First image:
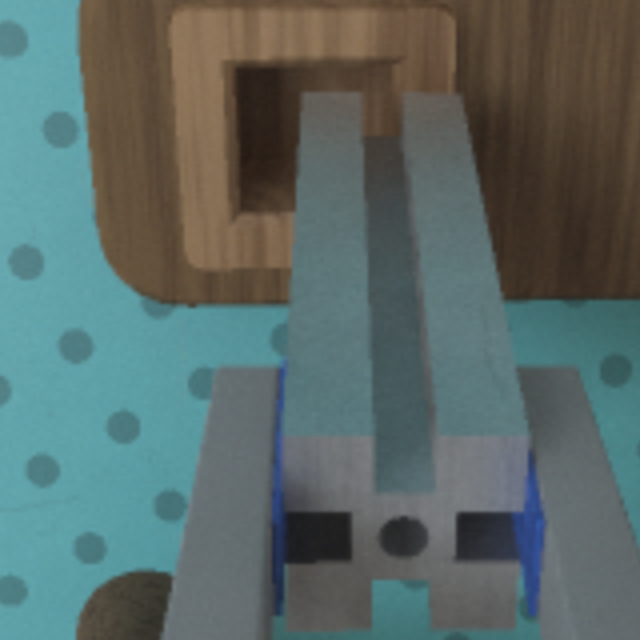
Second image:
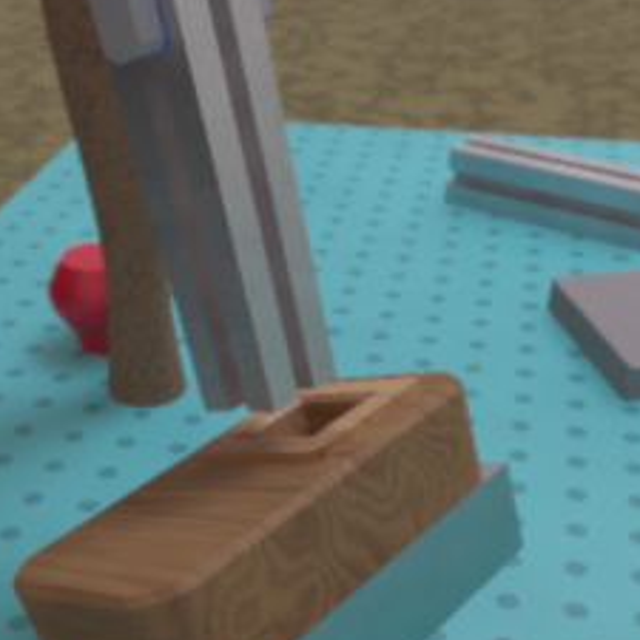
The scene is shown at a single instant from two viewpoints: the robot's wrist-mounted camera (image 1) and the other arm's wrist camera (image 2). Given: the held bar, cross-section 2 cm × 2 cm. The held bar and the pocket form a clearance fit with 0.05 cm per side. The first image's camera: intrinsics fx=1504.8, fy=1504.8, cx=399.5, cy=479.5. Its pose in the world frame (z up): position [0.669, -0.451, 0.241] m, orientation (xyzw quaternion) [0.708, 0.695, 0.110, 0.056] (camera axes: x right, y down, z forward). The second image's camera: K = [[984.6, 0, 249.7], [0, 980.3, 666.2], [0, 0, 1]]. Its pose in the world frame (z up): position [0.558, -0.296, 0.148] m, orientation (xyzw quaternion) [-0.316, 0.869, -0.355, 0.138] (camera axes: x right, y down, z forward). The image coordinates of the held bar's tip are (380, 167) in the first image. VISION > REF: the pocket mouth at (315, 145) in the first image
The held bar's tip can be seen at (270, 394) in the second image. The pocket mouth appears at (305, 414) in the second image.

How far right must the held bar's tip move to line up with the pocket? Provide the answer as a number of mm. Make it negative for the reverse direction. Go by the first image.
-8.2
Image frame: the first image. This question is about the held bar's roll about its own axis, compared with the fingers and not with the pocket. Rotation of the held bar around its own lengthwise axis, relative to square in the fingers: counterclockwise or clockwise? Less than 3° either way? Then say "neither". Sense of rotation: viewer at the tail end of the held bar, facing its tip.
neither
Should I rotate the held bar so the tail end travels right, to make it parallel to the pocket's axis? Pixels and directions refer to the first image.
yes
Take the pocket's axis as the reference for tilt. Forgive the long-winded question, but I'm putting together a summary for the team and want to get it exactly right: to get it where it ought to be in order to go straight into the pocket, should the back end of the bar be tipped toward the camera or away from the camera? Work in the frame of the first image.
Away
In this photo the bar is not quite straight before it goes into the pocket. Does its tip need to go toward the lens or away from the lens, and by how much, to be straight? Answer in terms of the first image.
Toward the lens, 3°
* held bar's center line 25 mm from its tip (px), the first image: (385, 249)
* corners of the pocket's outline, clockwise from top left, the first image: (233, 69), (395, 68), (392, 215), (240, 218)
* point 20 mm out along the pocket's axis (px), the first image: (320, 211)
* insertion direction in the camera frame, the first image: [-0.08, -0.58, 0.81]
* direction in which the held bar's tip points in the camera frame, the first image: [-0.03, -0.55, 0.84]
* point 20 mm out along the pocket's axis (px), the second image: (278, 323)
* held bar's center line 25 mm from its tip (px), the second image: (240, 270)
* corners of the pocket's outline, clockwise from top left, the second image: (239, 436), (299, 397), (371, 393), (311, 434)
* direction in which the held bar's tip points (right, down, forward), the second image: [0.25, 0.84, 0.49]
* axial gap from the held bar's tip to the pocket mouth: 8.1 mm
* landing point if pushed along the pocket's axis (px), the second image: (282, 430)
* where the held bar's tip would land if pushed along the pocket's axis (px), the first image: (376, 142)
